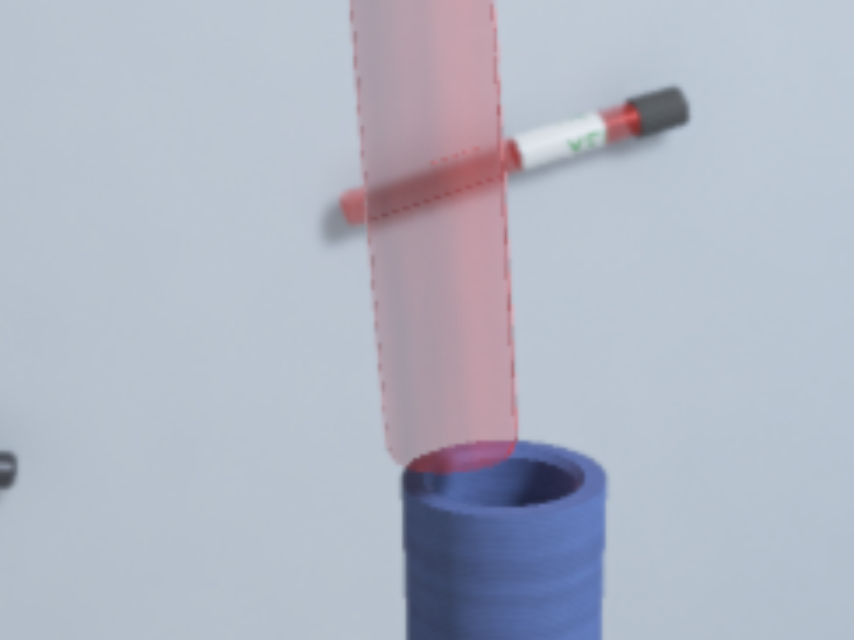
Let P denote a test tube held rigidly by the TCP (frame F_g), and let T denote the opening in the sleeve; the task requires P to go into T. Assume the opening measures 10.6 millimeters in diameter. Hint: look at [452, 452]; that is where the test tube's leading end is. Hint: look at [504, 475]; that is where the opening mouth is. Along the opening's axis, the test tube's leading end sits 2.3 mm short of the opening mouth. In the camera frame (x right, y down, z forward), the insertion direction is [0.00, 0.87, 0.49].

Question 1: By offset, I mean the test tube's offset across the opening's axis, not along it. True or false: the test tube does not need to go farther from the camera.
False
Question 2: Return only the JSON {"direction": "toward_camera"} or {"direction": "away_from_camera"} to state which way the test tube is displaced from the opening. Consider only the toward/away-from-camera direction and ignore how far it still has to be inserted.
{"direction": "toward_camera"}
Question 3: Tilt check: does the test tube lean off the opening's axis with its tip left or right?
Right
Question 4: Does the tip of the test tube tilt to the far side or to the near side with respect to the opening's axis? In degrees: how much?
Near side, 1°
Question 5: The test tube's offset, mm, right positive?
-4 mm
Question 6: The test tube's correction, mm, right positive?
4 mm
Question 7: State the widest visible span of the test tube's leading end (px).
119 px
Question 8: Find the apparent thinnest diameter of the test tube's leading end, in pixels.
39 px
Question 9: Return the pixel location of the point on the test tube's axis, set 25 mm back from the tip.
[428, 98]
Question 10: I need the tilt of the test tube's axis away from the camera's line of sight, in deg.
71°
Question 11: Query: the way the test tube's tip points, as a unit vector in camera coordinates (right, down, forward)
[0.05, 0.88, 0.47]
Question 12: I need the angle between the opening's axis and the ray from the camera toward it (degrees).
68°
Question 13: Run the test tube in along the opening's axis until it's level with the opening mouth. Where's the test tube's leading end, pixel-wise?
[453, 482]
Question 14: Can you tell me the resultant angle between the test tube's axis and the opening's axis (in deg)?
3°
